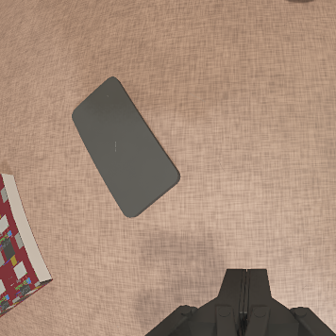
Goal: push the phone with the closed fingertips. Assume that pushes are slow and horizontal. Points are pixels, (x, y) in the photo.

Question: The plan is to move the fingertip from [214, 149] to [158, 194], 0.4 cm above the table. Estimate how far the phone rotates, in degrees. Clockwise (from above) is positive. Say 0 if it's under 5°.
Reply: 22
